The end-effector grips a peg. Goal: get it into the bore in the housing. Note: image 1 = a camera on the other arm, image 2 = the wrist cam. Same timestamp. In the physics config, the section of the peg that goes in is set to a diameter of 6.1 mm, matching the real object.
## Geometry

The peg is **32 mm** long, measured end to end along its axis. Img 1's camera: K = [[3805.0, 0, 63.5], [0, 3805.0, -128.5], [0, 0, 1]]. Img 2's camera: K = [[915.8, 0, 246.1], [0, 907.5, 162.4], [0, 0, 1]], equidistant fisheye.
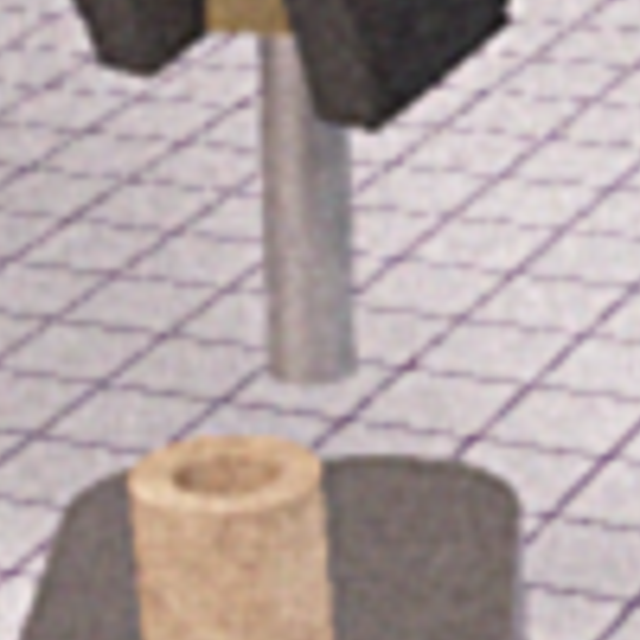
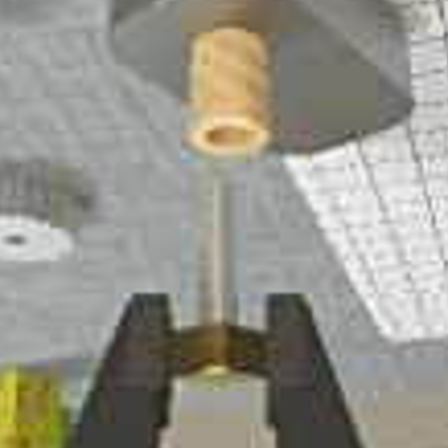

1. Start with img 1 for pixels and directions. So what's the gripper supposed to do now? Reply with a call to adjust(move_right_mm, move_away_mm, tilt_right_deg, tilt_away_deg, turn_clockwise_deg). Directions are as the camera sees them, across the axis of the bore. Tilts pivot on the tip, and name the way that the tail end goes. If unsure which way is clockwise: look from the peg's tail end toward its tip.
adjust(-6.3, -3.2, -3, -4, 0)
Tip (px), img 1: x=311, y=371
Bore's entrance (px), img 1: x=224, y=472
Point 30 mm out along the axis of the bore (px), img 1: x=191, y=40
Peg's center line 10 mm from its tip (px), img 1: x=308, y=226
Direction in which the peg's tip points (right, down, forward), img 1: [0.04, 0.98, 0.19]
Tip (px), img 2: x=216, y=185
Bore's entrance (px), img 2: x=229, y=137
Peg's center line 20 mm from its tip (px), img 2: x=217, y=304
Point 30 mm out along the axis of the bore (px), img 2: x=227, y=316
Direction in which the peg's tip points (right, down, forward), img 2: [-0.02, -0.92, 0.39]
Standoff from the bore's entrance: 5 mm
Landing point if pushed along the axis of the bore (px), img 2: x=217, y=156
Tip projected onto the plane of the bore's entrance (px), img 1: x=317, y=446
